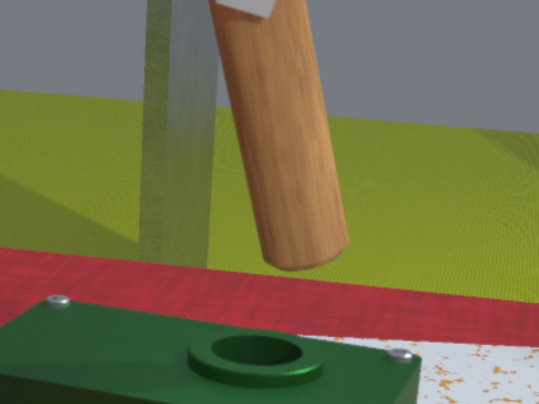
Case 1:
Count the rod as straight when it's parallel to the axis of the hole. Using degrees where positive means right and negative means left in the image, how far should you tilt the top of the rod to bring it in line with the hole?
15.0°
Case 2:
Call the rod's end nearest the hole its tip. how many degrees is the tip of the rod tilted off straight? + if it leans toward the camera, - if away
-6.5°
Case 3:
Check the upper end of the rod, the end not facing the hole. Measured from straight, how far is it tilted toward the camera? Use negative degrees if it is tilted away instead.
6.5°
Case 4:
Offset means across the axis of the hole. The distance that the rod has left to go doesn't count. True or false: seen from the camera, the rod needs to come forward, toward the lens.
False
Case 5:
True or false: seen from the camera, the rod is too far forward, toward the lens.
True
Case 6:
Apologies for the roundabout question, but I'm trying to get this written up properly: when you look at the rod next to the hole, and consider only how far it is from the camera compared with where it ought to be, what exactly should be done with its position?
Move it farther from the camera
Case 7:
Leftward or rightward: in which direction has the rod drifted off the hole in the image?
Rightward
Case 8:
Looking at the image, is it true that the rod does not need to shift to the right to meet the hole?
Yes
